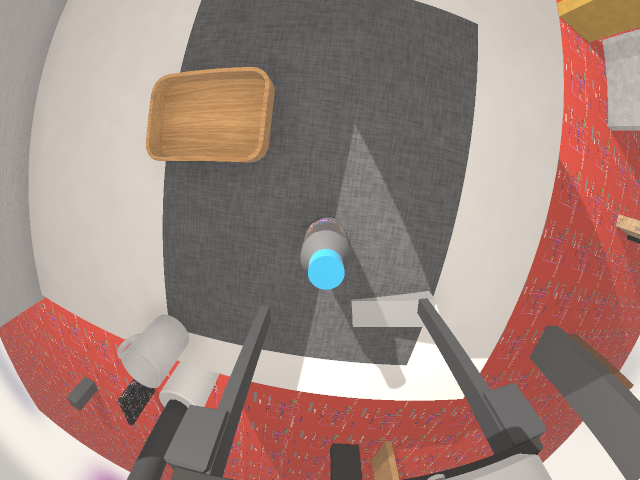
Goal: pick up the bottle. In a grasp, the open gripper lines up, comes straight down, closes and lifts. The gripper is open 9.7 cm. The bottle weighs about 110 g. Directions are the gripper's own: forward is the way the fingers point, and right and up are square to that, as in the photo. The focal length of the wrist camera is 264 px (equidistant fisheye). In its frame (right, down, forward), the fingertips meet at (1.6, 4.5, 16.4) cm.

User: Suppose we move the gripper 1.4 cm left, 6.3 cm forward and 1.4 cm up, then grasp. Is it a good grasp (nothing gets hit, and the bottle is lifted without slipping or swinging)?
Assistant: Yes
